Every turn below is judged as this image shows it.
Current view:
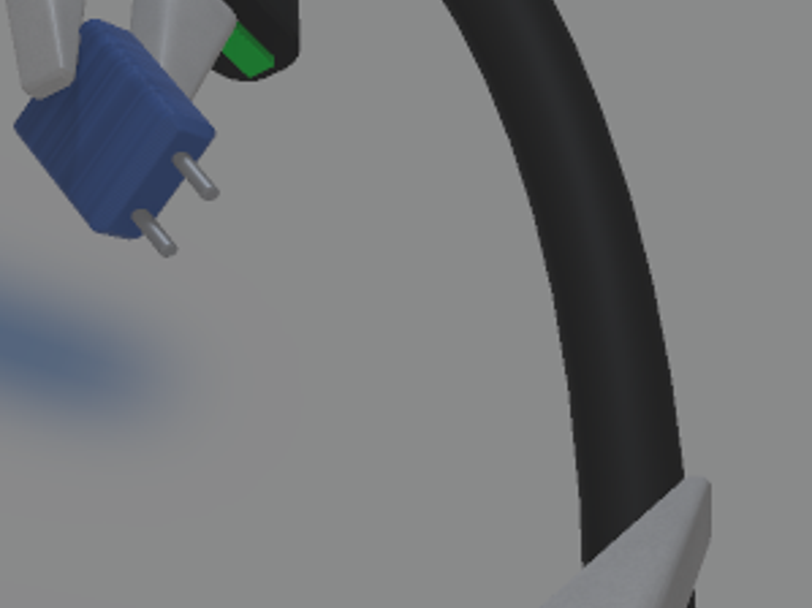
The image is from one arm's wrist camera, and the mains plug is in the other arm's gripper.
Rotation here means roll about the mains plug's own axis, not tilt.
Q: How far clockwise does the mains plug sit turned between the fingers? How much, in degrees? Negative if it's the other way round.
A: -17
